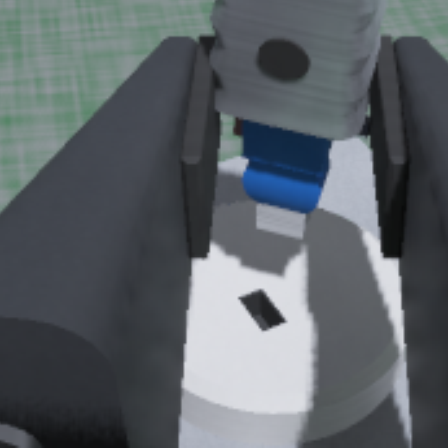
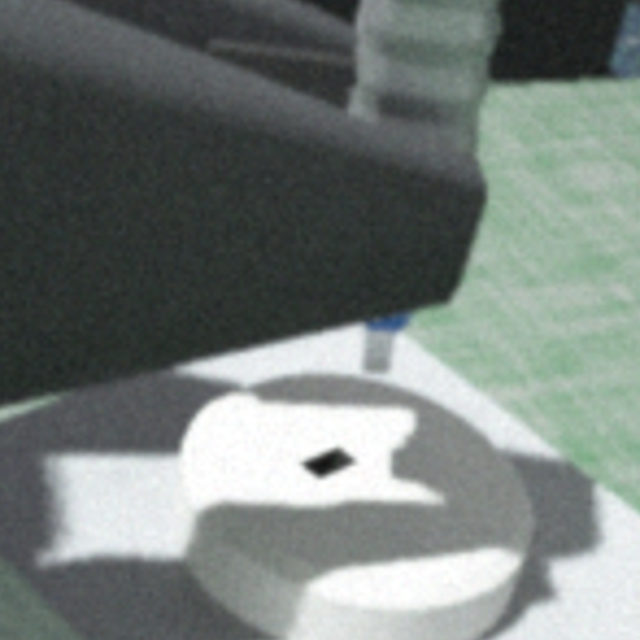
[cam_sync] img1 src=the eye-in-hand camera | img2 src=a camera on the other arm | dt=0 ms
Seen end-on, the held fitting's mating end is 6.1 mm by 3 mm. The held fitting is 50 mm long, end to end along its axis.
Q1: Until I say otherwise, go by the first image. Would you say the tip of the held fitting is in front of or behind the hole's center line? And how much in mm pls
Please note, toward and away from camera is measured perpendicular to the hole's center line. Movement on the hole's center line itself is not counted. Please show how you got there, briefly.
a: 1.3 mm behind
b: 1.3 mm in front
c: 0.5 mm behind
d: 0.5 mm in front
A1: The first image: leading end at (282, 225), hole at (262, 309)
The second image: leading end at (375, 357), hole at (328, 462)
Let g be the gap along the axis, d the offset away from the first image's camera, and s the offset to the right in the first image
s ≈ 1.9 mm
In the first image it looks 11.0 mm out along the axis: 0.63 g + 0.77 d - 0.01 s = 11.0
In the second image it looks 1.9 mm across the axis (right is positive): 0.94 d + 0.35 s = 1.9
Solving: g = 15.9 mm, d = 1.3 mm
Answer: a
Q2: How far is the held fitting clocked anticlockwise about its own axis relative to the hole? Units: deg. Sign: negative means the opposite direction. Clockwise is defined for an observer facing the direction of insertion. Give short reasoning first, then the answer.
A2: Across its leading end, its midline runs from (259, 219) to (305, 231)
Matched to the hole, that would run from (270, 209) to (294, 242)
So it's rolled about 44° anticlockwise
Answer: 44
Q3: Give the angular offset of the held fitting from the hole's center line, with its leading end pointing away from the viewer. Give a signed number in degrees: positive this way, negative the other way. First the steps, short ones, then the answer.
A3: If it were straight, the held fitting would be seen about 44° from end-on
It's seen about 39° from end-on
Its upper end leans 44 - 39 = 5° toward the viewer, so its leading end points away from the viewer
Answer: 5
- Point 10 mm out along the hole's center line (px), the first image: (265, 261)
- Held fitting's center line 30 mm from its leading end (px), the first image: (296, 52)
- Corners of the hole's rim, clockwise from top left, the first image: (240, 298), (261, 289), (285, 321), (263, 330)
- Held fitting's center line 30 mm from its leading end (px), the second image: (413, 106)
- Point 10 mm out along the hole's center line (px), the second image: (348, 390)
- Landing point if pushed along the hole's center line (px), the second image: (343, 473)
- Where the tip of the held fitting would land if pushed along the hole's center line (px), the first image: (276, 303)
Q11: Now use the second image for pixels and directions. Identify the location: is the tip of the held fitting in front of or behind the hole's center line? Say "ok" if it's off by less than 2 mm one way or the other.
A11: ok
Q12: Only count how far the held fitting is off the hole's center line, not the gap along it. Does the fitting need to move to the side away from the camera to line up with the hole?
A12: Yes
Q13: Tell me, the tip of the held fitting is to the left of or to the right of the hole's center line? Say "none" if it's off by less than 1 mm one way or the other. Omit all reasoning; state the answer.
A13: Right
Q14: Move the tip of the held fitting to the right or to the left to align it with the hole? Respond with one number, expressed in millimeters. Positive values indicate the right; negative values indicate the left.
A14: -1.9
